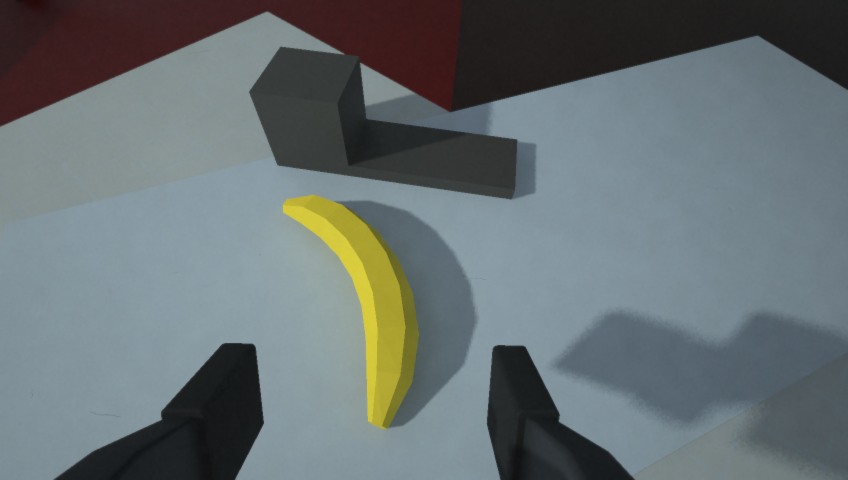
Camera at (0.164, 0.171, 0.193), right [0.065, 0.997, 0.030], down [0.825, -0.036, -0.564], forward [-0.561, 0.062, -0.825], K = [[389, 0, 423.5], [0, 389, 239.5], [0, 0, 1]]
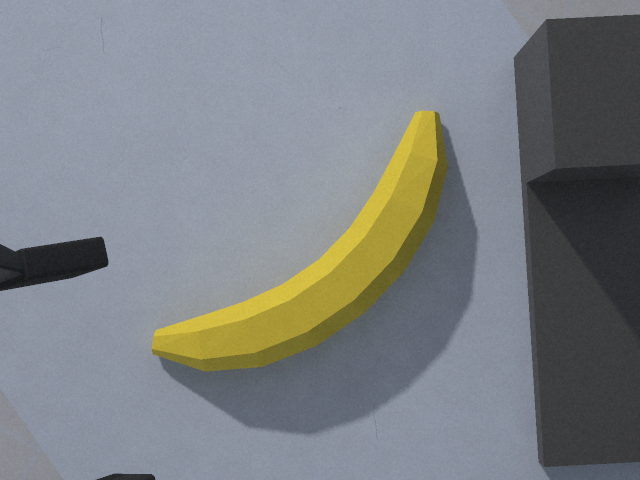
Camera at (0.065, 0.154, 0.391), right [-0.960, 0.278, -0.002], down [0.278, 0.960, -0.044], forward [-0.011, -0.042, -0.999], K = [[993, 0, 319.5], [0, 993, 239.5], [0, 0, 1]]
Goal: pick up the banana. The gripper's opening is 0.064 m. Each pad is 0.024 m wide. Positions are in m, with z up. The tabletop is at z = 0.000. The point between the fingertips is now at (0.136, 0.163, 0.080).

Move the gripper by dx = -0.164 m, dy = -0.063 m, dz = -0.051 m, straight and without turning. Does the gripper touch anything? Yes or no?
Yes

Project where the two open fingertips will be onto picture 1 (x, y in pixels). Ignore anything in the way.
(228, 136) and (332, 138)
